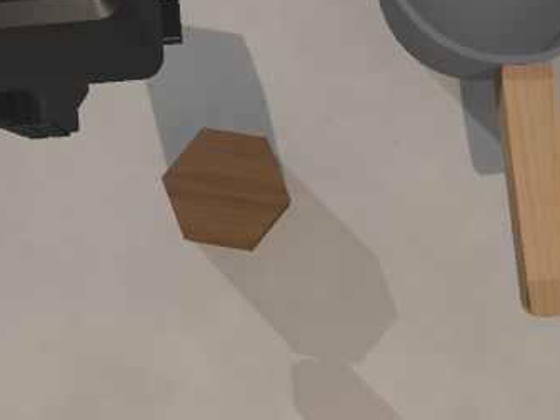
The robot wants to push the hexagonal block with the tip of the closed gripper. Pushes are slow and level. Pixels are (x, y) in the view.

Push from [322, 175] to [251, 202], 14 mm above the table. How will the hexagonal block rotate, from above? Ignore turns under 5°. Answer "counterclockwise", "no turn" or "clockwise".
clockwise
